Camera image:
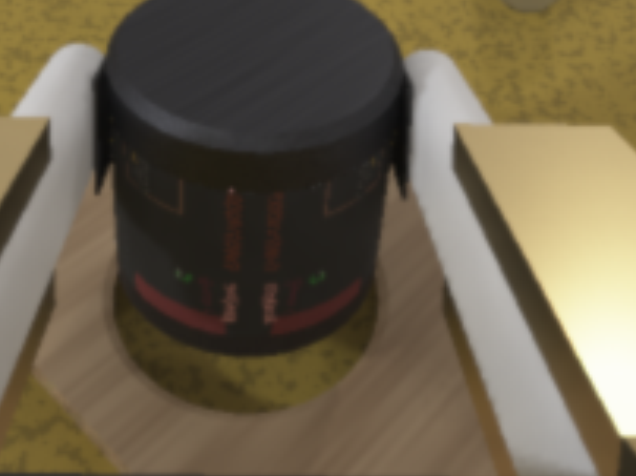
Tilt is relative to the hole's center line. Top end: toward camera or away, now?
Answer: away
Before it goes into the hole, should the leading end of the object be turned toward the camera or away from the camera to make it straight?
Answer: away
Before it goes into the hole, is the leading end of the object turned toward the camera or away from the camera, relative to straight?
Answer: toward
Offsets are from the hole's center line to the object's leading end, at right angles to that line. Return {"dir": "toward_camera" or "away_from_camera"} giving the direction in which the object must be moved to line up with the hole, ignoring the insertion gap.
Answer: {"dir": "toward_camera"}
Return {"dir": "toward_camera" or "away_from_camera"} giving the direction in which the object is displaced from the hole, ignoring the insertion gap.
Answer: {"dir": "away_from_camera"}
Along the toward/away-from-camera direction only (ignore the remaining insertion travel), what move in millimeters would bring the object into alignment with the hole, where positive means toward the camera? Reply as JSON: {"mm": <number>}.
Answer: {"mm": 2.2}
